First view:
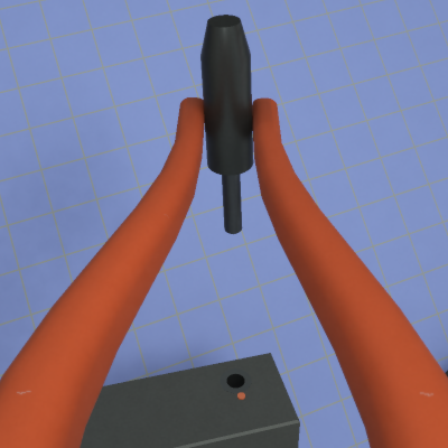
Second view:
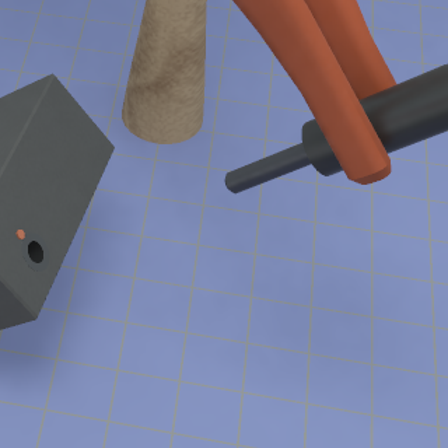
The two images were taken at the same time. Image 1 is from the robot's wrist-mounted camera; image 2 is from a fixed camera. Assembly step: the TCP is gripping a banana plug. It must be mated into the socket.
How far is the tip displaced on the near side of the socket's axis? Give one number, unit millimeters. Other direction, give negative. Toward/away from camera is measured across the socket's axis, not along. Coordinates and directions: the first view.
0
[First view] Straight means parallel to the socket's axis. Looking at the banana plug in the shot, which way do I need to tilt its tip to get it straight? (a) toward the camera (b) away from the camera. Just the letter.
a
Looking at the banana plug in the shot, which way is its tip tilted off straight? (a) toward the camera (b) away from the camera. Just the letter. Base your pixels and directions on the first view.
b
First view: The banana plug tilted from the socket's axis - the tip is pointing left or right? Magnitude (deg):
right, 3°
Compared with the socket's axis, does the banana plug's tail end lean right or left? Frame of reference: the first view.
left
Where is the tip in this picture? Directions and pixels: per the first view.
(233, 230)
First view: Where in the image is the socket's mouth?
(235, 380)
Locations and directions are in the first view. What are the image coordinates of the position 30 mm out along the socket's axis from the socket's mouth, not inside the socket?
(237, 288)
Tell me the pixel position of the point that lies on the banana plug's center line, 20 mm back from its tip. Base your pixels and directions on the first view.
(230, 154)
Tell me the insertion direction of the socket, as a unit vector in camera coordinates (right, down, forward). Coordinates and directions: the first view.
[-0.01, 0.89, 0.46]
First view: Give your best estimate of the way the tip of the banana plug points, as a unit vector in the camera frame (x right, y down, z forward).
[0.03, 0.87, 0.49]
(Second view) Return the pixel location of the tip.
(229, 184)
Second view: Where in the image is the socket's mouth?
(35, 252)
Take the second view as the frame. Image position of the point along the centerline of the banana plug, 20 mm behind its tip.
(328, 144)
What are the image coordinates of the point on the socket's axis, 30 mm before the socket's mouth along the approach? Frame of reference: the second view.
(152, 212)
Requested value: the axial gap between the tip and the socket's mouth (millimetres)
47 mm
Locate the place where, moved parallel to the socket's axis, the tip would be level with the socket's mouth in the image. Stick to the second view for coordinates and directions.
(38, 249)
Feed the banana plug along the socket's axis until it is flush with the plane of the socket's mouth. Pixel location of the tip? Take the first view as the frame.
(231, 381)
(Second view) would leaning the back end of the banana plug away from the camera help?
no
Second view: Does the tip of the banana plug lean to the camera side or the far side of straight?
It leans to the camera side, by 2°.
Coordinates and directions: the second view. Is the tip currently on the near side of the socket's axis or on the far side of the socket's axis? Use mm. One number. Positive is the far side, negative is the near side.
1
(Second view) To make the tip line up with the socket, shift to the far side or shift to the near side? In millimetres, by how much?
near side, 1 mm
